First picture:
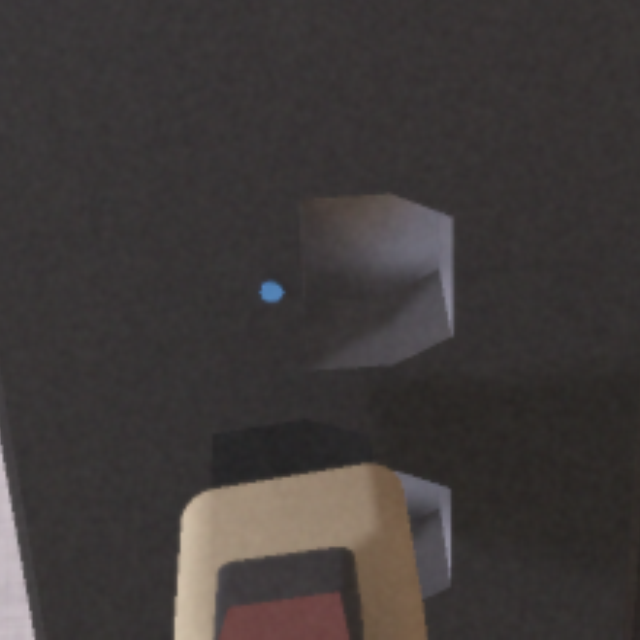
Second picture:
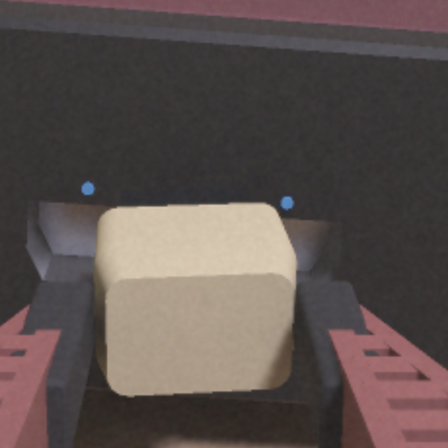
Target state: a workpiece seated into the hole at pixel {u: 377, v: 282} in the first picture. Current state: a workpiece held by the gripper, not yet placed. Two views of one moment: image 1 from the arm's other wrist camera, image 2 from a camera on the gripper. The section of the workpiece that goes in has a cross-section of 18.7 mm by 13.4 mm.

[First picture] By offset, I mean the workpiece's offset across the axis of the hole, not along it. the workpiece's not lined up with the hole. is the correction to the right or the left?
to the right

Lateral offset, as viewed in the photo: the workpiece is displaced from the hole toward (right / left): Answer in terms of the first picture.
Left

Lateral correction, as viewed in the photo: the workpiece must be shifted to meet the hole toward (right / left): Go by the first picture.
Right

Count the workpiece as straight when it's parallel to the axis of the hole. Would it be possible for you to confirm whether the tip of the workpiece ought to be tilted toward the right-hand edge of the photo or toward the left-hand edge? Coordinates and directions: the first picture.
It ought to be tilted toward the right-hand edge.

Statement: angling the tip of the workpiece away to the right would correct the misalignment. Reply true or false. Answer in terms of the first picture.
true

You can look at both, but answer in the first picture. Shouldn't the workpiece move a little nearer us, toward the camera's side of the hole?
Yes

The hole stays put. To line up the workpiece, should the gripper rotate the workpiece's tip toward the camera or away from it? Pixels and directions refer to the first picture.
Rotate the tip 5° toward the camera.

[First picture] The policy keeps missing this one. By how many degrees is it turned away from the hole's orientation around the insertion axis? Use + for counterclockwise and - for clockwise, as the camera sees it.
4°

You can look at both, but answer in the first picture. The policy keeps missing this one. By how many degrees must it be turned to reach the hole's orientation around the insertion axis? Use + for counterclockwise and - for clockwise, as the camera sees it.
-4°

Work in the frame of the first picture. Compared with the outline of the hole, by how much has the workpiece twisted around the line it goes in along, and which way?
Anticlockwise, 4°.
